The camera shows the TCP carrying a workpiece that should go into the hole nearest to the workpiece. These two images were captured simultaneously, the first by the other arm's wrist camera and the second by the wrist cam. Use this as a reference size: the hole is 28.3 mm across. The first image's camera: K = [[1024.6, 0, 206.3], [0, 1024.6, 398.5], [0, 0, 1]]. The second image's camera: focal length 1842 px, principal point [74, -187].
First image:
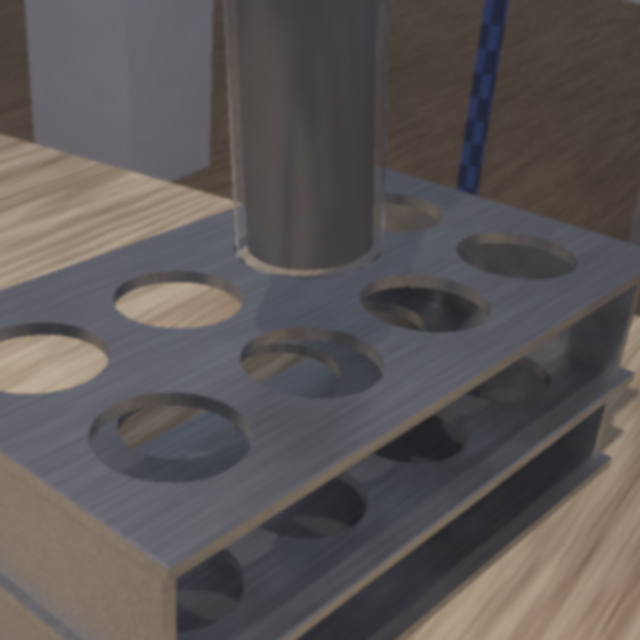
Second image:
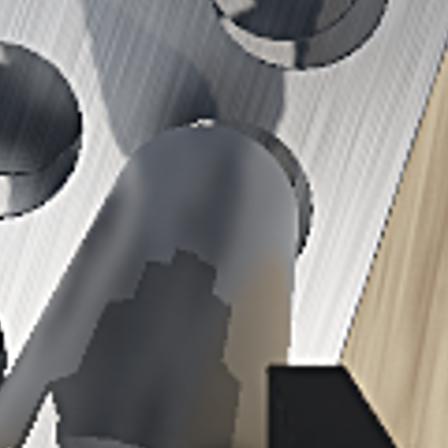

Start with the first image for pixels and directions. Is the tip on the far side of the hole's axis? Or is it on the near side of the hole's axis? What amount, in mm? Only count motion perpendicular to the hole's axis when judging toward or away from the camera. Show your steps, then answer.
The first image: tip at [309, 253], hole at [312, 360]
The second image: tip at [203, 217], hole at [222, 208]
Let g be the gap along the axis, d the offset away from the first image's camera, and s the offset to the right in the first image
s ≈ -2.1 mm
In the first image it looks 20.1 mm out along the axis: 0.87 g + 0.49 d = 20.1
In the second image it looks 0.8 mm out along the axis: 0.22 g - 0.96 d - 0.17 s = 0.8
Solving: g = 20.7 mm, d = 4.3 mm
Final answer: far side, 4.3 mm
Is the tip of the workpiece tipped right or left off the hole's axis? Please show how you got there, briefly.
Tip at [309, 253]
30 mm back along its center line: [307, 90]
If it were straight, that would be at [322, 92]
The difference has a component of 15.2 px left
At about 5.79 px/mm, that's 15.2 / 5.79 = 2.6 mm
Its tail end leans asin(2.6 / 30) = 5° that way, so its tip points right
Final answer: right
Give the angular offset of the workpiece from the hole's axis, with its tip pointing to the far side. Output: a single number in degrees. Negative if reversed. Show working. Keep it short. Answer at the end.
If it were straight, the workpiece would be seen about 67° from end-on
It's seen about 69° from end-on
Its tail end leans 69 - 67 = 2° to the far side, so its tip points to the near side
Final answer: -2
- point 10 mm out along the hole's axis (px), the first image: [316, 314]
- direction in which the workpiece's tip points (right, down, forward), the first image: [0.06, 0.87, 0.48]
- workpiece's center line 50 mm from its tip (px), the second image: [175, 312]
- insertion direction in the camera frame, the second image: [0.04, -0.01, 1.00]
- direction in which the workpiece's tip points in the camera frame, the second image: [0.14, -0.01, 0.99]
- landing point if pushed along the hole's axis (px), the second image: [200, 186]
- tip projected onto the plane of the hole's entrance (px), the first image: [302, 349]
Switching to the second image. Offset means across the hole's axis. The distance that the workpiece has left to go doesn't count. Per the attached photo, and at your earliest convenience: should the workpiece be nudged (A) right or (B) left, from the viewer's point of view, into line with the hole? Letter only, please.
A
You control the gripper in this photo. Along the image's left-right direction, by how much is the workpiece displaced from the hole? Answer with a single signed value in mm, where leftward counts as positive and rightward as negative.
+3.5 mm
